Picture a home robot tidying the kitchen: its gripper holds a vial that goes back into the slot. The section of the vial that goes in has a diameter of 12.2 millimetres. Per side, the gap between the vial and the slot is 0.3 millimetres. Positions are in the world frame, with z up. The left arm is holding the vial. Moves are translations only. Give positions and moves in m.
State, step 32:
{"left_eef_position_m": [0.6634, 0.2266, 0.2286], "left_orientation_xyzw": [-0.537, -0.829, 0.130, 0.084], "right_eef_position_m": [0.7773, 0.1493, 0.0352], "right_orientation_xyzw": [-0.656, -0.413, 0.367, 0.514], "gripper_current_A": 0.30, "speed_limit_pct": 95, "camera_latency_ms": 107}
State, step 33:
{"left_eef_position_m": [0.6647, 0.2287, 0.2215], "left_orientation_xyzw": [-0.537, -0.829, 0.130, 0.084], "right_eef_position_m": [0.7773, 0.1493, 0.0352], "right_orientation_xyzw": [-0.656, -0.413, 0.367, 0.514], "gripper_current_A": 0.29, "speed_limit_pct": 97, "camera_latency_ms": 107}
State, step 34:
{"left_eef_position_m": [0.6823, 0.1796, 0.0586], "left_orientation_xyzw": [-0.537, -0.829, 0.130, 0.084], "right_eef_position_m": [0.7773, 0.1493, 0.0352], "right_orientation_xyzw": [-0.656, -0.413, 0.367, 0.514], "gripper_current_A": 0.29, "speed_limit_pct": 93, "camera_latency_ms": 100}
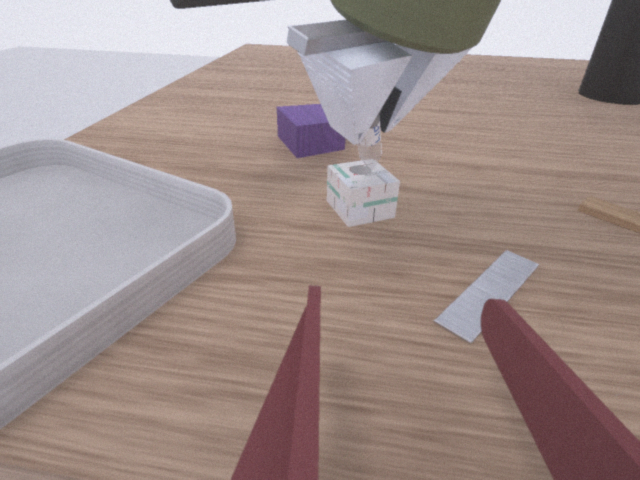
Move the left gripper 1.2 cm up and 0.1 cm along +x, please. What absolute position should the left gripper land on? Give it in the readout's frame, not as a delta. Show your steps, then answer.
Now at [0.6823, 0.1796, 0.0586]
Move by [0.0010, 0.0000, 0.0120]
x: 0.6823 + 0.0010 = 0.6833
y: 0.1796 + 0.0000 = 0.1796
z: 0.0586 + 0.0120 = 0.0706
Answer: [0.6833, 0.1796, 0.0706]

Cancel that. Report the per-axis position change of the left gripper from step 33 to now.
[0.0176, -0.0491, -0.1629]
